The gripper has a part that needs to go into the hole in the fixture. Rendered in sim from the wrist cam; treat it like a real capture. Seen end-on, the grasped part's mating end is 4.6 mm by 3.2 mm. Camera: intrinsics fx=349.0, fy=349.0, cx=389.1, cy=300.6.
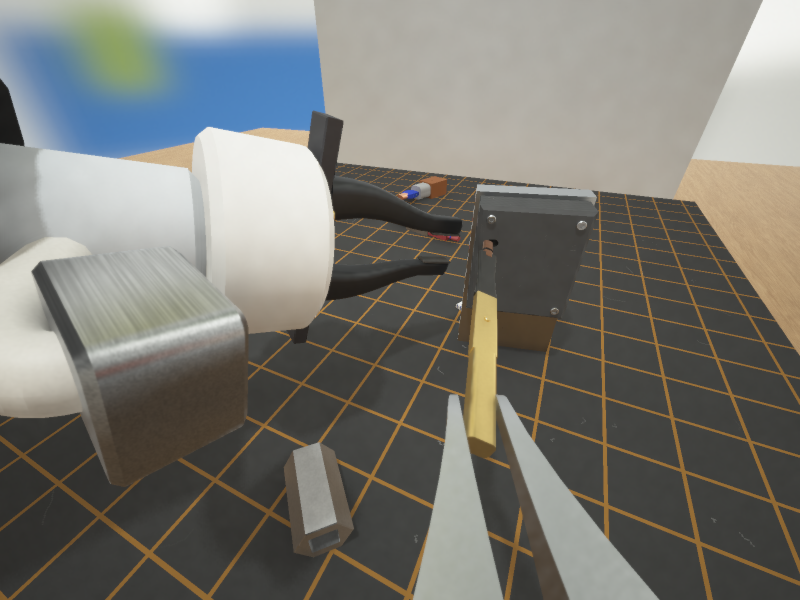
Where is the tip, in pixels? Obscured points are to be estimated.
(487, 243)
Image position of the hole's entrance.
(492, 243)
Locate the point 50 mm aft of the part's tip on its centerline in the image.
(485, 303)
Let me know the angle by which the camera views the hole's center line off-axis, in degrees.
25 deg
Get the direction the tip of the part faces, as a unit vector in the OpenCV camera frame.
[0.25, -0.54, 0.80]
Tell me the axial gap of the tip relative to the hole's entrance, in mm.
1 mm
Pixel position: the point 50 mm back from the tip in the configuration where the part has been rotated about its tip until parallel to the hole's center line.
(489, 305)
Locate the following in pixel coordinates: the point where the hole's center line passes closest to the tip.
(492, 243)
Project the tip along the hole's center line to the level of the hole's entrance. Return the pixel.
(487, 242)
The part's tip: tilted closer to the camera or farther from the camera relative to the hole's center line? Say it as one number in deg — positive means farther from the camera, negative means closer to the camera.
1
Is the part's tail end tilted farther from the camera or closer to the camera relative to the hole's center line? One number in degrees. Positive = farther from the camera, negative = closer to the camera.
-1
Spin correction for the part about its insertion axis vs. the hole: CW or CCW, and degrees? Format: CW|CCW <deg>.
CCW 20
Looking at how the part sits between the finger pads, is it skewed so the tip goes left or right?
right
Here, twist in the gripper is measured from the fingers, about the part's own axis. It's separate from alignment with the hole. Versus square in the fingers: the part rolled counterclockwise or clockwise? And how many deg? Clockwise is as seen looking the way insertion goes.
clockwise, 19 deg
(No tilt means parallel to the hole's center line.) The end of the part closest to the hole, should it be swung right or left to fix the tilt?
It should be swung left.
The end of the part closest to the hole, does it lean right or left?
It leans right.
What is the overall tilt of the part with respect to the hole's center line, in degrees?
2 deg
